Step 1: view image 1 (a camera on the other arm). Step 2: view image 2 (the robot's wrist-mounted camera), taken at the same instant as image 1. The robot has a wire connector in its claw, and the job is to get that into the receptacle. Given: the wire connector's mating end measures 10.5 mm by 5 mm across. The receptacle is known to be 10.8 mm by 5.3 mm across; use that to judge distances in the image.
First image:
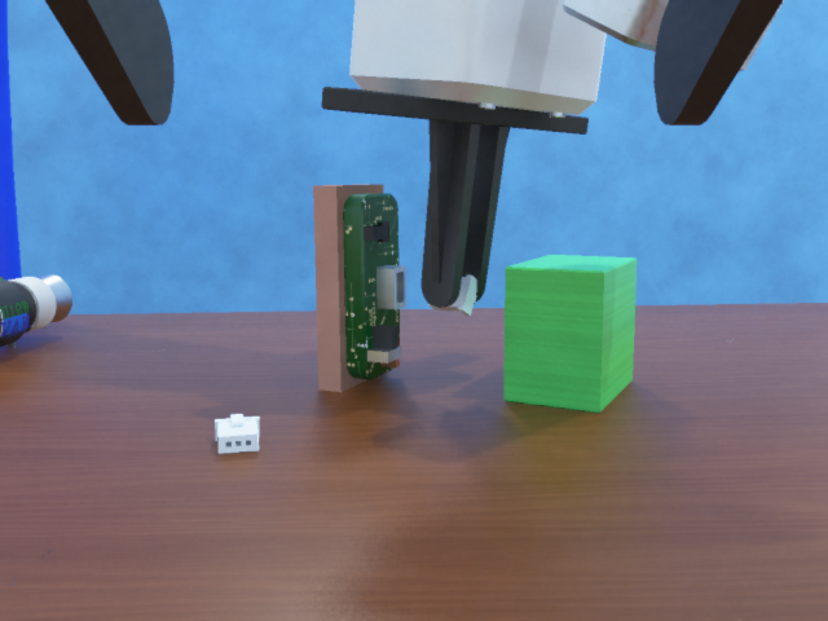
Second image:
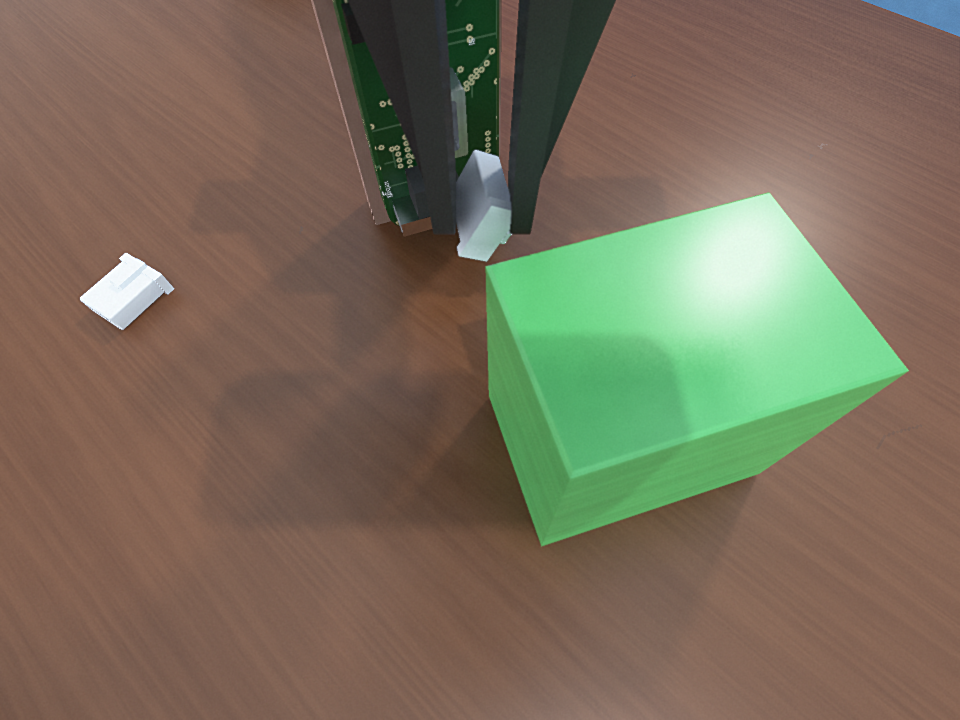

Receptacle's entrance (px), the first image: [400, 287]
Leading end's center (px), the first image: [434, 292]
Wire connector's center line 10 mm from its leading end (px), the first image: [459, 294]
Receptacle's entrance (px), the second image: [444, 129]
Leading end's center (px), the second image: [473, 175]
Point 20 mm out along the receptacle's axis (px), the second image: [480, 204]
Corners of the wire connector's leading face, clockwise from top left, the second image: [474, 148], [499, 155], [472, 199], [448, 193]
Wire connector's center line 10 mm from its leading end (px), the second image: [484, 216]
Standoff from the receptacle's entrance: 12.0 mm
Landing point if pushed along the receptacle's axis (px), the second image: [452, 132]
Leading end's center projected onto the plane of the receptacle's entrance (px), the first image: [402, 290]

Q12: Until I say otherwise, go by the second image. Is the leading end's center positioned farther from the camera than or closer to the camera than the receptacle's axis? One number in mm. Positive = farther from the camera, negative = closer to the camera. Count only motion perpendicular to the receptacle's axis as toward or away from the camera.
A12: 1.6

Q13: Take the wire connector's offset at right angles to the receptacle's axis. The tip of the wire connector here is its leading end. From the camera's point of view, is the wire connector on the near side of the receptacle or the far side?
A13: The far side.

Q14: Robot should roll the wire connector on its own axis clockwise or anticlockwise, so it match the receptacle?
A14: anticlockwise

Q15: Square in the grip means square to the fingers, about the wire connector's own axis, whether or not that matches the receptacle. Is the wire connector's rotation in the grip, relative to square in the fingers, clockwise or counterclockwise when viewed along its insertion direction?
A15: Clockwise

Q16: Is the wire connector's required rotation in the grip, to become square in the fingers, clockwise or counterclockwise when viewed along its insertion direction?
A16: Counterclockwise

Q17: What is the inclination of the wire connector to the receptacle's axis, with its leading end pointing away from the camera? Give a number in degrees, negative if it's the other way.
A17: 2.9

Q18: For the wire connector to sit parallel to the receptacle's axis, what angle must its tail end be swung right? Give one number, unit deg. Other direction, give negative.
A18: 8.1

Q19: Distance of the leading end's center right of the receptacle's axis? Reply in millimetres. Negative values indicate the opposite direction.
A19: 1.1

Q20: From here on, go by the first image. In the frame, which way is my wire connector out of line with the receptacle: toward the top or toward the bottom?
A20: bottom

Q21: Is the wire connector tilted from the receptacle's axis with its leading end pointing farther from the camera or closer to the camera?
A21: Farther
